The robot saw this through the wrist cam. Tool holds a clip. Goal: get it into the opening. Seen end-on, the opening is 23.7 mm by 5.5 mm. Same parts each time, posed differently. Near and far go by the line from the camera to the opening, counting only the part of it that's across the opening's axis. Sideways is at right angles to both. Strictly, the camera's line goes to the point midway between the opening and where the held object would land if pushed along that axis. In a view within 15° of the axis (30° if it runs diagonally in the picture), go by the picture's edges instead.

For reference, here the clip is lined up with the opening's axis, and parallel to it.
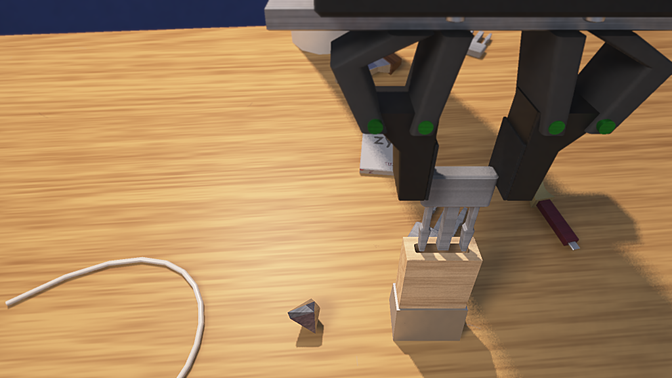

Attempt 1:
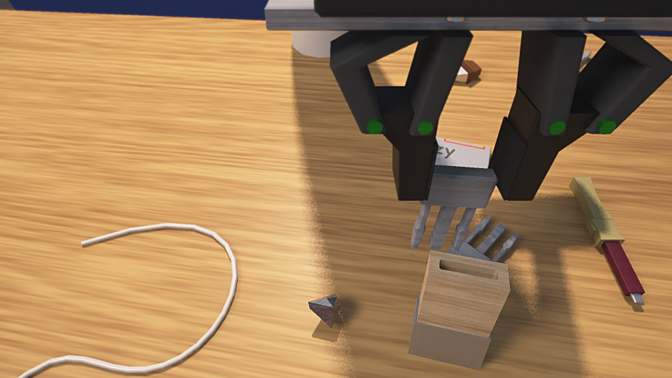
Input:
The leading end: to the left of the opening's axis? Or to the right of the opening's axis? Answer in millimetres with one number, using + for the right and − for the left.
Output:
-15.9

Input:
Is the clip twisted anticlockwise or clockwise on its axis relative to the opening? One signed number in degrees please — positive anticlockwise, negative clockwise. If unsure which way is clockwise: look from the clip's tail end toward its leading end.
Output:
14.4

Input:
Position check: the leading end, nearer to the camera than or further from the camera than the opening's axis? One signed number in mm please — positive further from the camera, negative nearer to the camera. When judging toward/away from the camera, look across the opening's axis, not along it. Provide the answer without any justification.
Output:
5.7

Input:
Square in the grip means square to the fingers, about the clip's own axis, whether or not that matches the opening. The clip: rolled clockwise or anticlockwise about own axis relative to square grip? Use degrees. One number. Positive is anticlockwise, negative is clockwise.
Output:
0.0
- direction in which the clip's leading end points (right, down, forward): [-0.09, 0.76, 0.64]

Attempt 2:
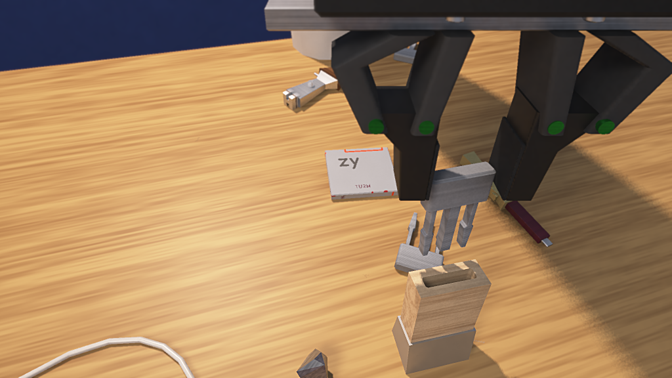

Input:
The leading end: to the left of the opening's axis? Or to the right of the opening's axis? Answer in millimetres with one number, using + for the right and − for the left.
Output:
-6.2

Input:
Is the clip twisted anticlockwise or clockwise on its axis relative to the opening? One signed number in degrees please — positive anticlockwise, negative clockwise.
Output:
2.5

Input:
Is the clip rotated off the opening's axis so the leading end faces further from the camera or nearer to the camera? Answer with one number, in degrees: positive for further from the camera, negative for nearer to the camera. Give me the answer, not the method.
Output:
0.0

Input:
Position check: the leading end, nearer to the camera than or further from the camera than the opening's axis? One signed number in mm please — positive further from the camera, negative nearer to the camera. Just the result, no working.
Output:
7.9

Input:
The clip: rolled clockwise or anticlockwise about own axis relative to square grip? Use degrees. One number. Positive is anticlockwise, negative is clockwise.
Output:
15.4
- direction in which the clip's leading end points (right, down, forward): [0.00, 0.78, 0.63]

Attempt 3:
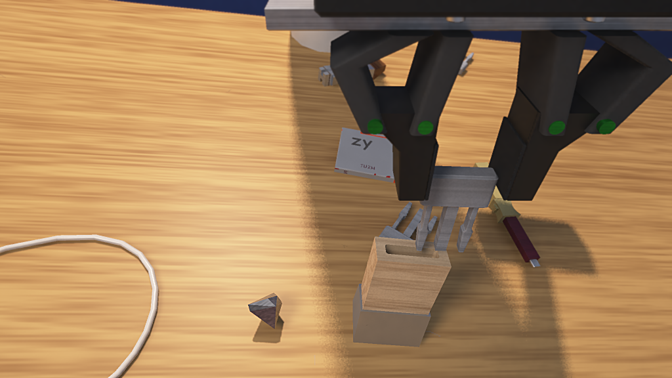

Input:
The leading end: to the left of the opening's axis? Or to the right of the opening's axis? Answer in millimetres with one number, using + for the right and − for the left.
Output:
10.0

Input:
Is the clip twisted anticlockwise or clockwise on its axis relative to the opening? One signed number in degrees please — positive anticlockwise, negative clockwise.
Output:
-1.1

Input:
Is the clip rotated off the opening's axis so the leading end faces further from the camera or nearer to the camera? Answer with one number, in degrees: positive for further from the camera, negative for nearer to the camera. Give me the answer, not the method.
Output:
3.0

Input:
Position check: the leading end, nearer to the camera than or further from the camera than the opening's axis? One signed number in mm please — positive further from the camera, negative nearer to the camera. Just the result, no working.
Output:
6.2

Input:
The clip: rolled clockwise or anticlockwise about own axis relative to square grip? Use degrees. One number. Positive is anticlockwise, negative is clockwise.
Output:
-1.1
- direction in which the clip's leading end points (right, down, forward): [-0.03, 0.78, 0.63]

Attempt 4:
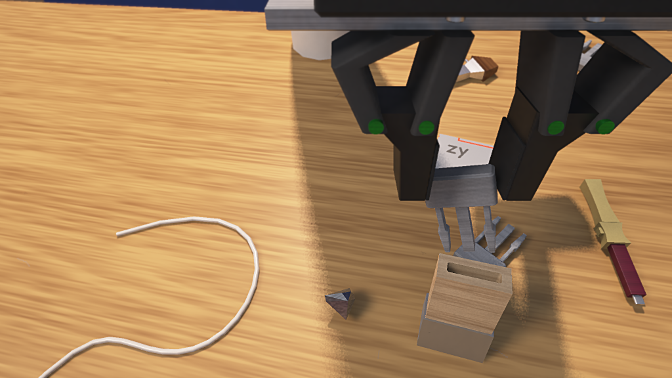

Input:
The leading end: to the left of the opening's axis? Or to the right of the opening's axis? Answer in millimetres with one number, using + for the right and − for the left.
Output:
-5.1

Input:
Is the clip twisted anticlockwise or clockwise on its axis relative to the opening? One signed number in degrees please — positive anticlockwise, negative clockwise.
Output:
-0.4

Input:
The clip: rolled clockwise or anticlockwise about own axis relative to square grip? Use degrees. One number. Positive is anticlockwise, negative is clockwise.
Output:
-18.1
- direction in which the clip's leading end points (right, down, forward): [0.31, 0.77, 0.55]

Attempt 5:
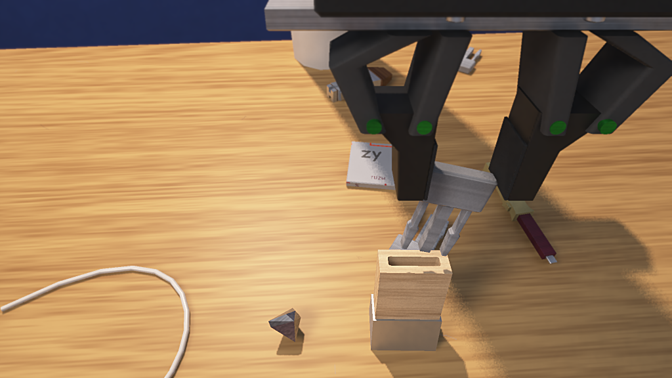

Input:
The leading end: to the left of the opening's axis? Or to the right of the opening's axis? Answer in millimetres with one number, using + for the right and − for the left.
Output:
2.9

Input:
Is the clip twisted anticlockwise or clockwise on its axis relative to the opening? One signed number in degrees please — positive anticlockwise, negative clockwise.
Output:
0.8

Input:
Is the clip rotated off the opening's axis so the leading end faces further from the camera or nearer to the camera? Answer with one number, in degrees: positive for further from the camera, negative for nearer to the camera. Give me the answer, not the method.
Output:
-5.7

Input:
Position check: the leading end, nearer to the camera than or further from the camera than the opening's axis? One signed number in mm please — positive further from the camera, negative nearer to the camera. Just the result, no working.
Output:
-2.5

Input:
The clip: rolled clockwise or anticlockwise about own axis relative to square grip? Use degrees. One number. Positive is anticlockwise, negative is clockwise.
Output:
0.2
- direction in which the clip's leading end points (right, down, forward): [-0.23, 0.78, 0.58]

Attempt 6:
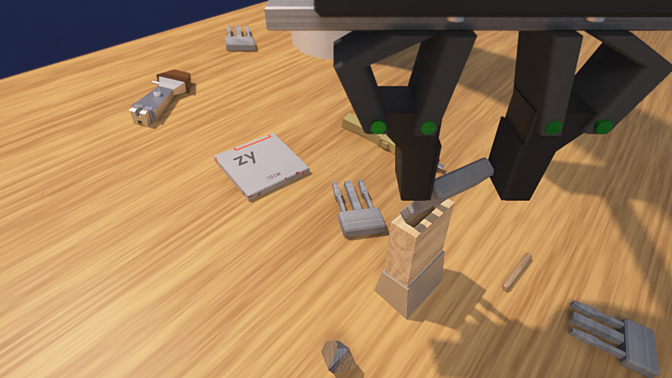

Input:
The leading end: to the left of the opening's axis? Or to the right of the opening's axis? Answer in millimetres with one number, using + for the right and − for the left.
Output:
-2.0

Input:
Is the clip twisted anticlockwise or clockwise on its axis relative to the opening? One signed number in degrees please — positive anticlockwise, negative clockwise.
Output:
-16.9

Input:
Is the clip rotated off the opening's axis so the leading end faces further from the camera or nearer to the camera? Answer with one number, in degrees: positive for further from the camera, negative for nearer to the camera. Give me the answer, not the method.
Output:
27.2

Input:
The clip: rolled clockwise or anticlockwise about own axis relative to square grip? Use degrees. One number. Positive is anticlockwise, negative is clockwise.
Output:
26.3
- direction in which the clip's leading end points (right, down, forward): [-0.20, 0.33, 0.92]
